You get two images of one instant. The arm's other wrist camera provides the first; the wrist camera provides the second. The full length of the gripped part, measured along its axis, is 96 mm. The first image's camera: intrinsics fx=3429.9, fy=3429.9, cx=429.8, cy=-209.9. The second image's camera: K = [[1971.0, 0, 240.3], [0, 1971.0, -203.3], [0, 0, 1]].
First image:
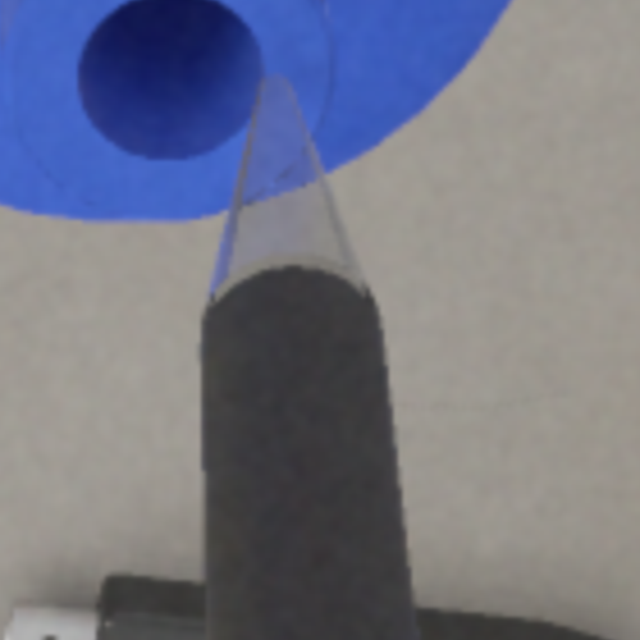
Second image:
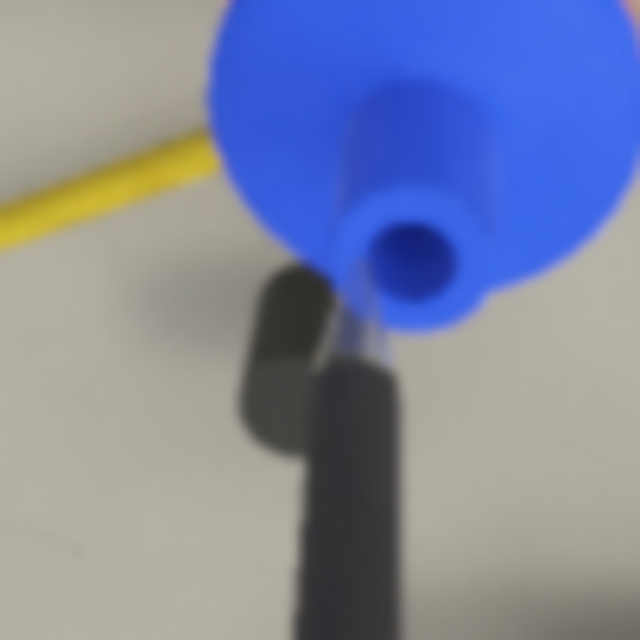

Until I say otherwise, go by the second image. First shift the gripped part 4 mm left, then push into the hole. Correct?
No. That move goes the wrong way. Swing the gripped part's rear end 3° left and 3° farther from the camera, pivoting on its tip. Shift the gripped part 4 mm right. Then guide it straight in.
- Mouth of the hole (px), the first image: (171, 76)
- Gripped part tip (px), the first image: (275, 88)
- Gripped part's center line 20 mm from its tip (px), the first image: (292, 344)
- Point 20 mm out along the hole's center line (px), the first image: (202, 303)
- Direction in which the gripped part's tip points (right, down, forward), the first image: [-0.07, -0.39, 0.92]
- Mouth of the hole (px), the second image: (411, 262)
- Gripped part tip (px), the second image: (358, 264)
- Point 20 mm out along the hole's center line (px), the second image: (398, 406)
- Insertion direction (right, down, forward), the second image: [0.13, -0.31, 0.94]
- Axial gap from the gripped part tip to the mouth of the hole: 1 mm
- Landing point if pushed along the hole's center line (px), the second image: (359, 256)
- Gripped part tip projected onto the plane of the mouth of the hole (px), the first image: (272, 75)

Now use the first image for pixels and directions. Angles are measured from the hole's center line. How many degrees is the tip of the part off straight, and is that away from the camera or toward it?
3°, toward the camera

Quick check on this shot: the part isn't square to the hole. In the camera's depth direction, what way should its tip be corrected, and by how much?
Away from the camera, 3°

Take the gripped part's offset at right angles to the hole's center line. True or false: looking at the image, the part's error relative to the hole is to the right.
True
